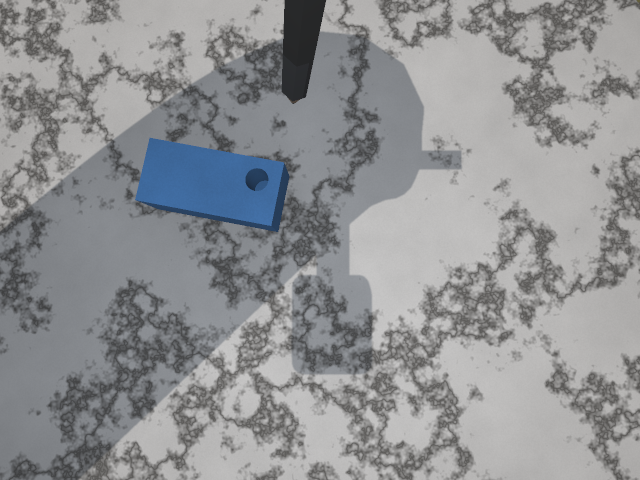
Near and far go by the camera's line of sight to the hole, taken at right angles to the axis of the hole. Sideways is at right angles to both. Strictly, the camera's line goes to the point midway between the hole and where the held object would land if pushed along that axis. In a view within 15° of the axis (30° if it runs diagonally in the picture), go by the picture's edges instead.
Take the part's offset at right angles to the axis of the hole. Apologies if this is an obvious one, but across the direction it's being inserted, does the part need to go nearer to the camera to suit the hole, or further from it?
nearer
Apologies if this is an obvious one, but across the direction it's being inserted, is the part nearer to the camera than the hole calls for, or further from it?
further
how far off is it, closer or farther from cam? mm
farther, 13.5 mm
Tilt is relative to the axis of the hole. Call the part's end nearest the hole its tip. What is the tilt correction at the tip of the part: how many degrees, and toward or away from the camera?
8° toward the camera
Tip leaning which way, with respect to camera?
Away from the camera.
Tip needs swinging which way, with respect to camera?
Toward the camera.
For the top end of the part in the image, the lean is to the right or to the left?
right
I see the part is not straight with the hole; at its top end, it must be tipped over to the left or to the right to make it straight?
It must be tipped to the left.
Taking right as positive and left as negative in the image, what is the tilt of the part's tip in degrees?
-5°
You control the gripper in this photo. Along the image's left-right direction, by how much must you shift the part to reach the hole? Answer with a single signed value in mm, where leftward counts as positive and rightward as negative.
+28.3 mm
